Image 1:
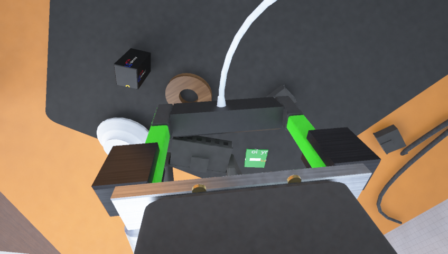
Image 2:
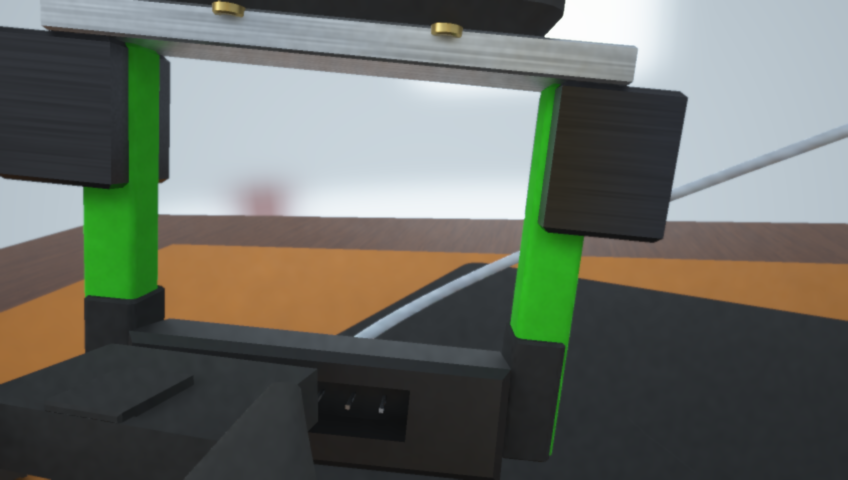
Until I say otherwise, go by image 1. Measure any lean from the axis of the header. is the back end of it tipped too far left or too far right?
left
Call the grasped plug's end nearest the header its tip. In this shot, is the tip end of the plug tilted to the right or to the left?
It's tilted to the right.
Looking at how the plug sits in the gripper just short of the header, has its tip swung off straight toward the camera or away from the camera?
Its tip has swung 8° toward the camera.
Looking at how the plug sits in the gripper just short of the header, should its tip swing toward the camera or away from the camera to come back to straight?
Its tip should swing 8° away from the camera.
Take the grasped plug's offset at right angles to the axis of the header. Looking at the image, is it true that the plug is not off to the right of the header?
Yes
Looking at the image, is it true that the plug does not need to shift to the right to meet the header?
No
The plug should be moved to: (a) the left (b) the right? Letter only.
b
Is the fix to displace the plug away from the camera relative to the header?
Yes
